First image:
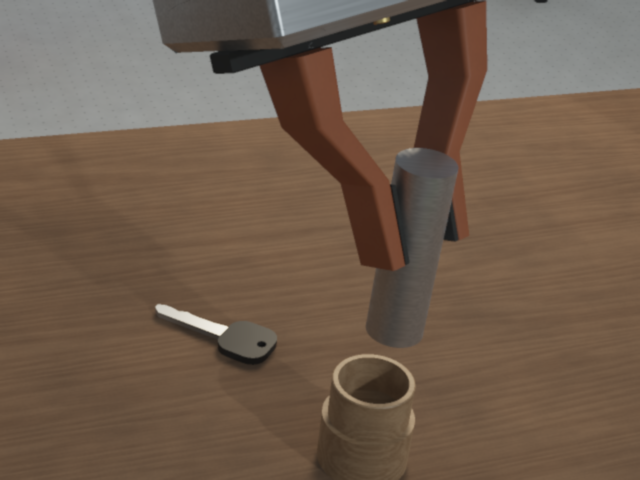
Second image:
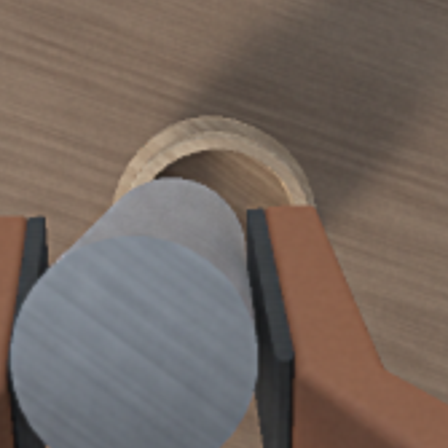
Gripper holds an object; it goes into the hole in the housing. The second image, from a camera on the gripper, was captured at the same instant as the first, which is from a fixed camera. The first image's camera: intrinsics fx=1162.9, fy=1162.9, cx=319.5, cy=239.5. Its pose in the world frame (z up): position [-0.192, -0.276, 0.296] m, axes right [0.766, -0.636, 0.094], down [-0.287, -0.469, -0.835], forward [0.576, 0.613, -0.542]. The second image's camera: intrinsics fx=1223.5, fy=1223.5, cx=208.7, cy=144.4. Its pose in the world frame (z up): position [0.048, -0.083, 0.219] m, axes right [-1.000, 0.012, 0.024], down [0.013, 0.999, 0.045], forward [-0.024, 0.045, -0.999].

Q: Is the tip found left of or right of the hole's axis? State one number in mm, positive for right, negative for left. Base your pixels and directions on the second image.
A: -6.7
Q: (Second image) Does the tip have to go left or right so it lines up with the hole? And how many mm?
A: Right, 6.7 mm
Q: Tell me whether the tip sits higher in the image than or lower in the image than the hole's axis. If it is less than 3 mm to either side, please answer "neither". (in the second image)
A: neither
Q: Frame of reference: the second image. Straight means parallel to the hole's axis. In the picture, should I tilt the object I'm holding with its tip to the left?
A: Yes
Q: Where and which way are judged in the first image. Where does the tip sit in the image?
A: (394, 330)
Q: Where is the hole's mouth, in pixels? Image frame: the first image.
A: (373, 380)
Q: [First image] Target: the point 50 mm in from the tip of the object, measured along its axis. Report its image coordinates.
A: (418, 205)
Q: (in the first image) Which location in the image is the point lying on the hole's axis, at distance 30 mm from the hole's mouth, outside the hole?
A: (384, 311)
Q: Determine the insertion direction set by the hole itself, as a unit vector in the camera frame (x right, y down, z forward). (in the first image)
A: [-0.09, 0.84, 0.54]
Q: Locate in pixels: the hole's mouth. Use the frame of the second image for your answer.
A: (216, 233)
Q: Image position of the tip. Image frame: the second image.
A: (171, 252)
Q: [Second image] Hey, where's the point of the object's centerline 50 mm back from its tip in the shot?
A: (146, 322)
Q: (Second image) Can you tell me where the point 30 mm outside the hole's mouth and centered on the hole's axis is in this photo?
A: (224, 261)
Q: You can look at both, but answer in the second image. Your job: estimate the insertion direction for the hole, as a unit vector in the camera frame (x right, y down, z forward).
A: [-0.02, -0.04, 1.00]
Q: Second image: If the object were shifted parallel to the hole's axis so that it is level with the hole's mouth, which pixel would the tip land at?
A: (172, 235)
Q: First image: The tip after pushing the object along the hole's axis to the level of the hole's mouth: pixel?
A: (387, 372)
